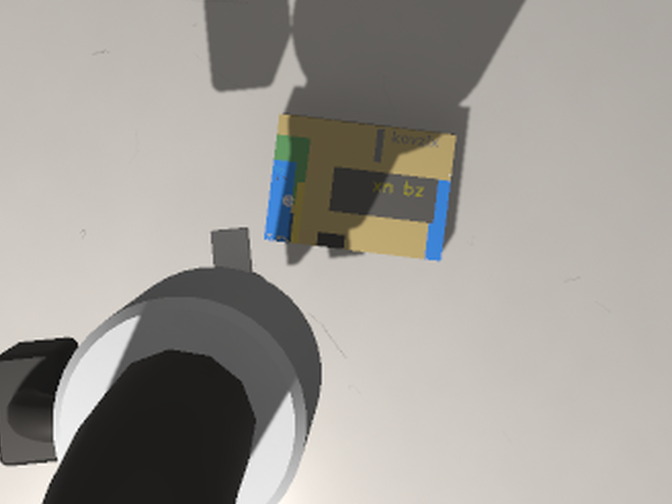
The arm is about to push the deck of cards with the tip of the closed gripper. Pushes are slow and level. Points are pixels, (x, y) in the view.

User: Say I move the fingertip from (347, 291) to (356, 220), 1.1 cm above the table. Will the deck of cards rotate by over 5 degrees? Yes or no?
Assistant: No

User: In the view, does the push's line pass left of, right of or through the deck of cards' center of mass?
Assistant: Through it
